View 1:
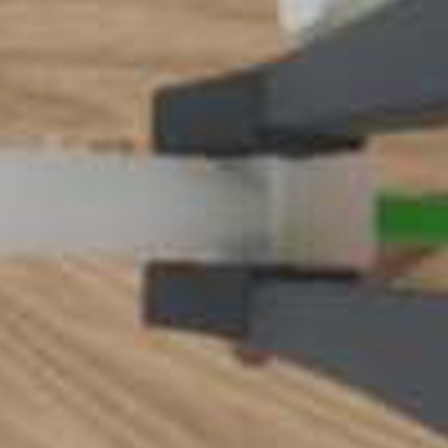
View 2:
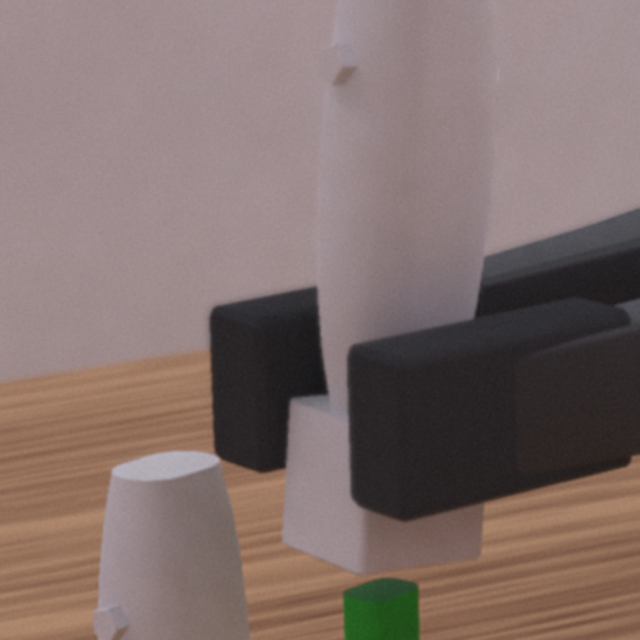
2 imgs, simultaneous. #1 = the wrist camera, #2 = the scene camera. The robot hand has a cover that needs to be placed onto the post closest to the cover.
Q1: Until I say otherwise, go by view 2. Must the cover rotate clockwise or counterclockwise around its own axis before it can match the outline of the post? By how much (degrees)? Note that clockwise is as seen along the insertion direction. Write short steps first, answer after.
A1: Across its leading end, its midline runs from x=318, y=561 to x=441, y=544
Matched to the post, that would run from x=328, y=565 to x=431, y=541
So it's rolled about 11° clockwise
So: counterclockwise, 11°
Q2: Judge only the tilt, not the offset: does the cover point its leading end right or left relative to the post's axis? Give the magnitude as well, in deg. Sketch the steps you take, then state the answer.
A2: Leading end at x=380, y=552
30 mm back along its center line: x=410, y=110
If it were straight, that would be at x=367, y=111
The difference has a component of 43.4 px right
At about 15.3 px/mm, that's 43.4 / 15.3 = 2.8 mm
Its tail end leans asin(2.8 / 30) = 5° that way, so its leading end points left
So: left, 5°
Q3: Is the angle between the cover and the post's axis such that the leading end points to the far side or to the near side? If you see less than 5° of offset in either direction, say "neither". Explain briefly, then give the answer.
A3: If it were straight, the cover would be seen about 73° from end-on
It's seen about 75° from end-on
Its tail end leans 75 - 73 = 2° to the far side, so its leading end points to the near side
So: neither
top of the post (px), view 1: x=363, y=216
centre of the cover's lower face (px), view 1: x=340, y=214
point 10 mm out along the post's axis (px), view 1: x=266, y=209
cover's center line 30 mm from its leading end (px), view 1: x=39, y=203
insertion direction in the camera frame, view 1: [0.91, 0.05, 0.40]
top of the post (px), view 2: x=380, y=589
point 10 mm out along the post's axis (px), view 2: x=376, y=446
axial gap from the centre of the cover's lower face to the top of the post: 2.5 mm
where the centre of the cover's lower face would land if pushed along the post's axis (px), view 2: x=381, y=588
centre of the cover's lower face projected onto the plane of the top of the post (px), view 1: x=364, y=216
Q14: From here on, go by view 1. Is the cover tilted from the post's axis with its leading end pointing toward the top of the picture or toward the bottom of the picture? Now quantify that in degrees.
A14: up, 2°
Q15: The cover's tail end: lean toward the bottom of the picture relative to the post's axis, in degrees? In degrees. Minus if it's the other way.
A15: 2
